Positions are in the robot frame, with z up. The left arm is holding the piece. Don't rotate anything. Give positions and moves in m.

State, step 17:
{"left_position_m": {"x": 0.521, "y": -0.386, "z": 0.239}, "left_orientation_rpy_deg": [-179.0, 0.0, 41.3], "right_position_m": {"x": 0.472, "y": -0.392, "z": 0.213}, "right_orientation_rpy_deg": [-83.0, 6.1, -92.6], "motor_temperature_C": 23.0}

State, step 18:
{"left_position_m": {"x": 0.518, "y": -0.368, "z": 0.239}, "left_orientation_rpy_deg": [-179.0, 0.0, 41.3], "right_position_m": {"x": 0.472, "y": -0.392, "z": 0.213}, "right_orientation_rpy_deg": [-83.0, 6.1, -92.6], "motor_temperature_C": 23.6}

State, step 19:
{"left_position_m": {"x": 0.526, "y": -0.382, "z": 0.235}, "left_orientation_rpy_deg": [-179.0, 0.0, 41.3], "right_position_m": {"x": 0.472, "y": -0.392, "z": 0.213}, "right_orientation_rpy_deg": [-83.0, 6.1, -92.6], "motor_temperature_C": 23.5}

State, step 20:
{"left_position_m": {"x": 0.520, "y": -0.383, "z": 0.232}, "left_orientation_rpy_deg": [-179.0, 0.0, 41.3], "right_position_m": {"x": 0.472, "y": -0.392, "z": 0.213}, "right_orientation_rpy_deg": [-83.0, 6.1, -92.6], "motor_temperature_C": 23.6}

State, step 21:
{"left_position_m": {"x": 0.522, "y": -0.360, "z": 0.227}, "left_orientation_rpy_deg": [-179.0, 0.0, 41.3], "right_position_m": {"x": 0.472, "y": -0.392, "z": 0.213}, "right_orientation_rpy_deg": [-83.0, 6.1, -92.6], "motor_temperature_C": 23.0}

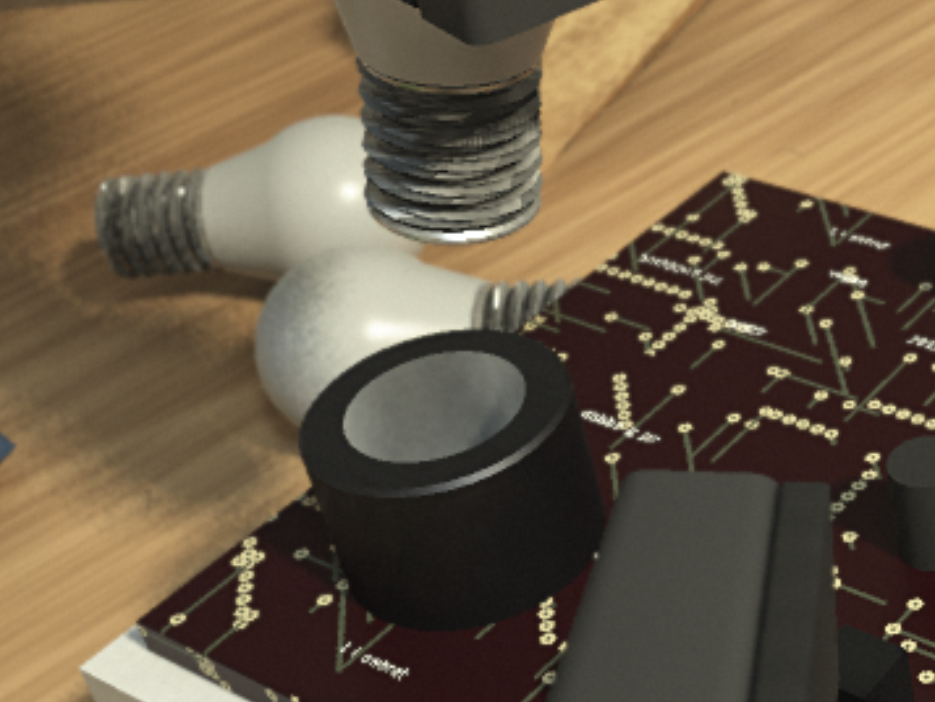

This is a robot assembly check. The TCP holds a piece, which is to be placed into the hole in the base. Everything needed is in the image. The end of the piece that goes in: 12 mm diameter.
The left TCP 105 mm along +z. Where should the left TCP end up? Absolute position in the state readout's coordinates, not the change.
{"x": 0.522, "y": -0.360, "z": 0.332}

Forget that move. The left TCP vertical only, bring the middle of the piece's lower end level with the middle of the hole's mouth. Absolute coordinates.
{"x": 0.522, "y": -0.360, "z": 0.213}
